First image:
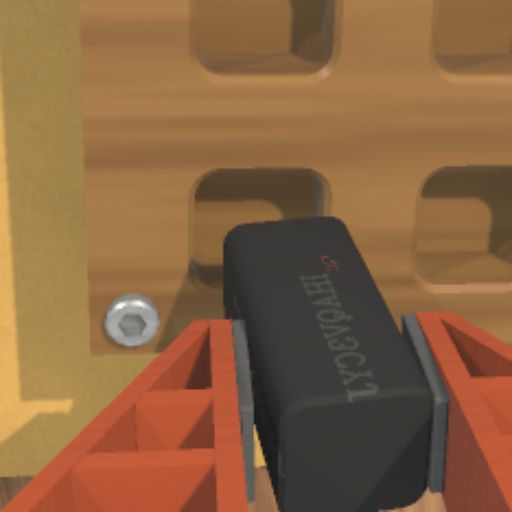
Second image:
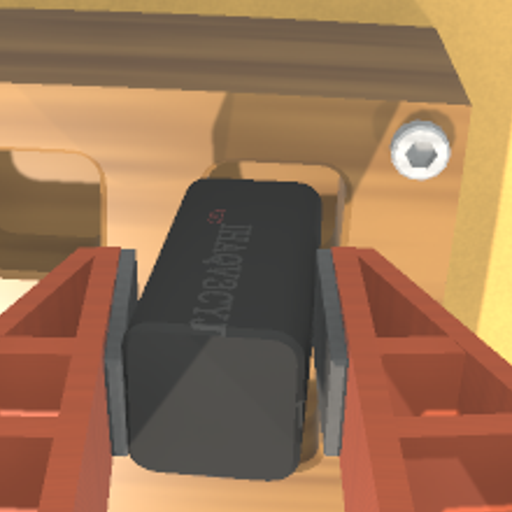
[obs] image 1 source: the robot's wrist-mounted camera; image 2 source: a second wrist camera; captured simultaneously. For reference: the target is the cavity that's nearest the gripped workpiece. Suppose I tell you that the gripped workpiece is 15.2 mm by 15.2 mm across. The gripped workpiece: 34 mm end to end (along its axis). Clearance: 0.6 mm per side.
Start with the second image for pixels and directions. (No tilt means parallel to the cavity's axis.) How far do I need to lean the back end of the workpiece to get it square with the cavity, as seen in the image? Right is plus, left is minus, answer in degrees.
4.8°

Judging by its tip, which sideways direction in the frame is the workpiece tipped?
Right

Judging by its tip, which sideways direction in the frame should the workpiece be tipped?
Left

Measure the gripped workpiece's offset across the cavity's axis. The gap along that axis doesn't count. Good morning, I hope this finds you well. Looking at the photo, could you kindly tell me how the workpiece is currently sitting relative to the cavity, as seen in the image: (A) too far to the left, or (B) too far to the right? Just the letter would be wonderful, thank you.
A

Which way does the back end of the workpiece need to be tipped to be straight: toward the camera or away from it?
The back end needs to be tipped away from the camera.

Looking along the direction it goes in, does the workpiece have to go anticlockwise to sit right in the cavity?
No

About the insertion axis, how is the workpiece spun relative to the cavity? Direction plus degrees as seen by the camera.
CCW 2.1°

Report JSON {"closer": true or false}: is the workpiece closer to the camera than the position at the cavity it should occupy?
{"closer": true}
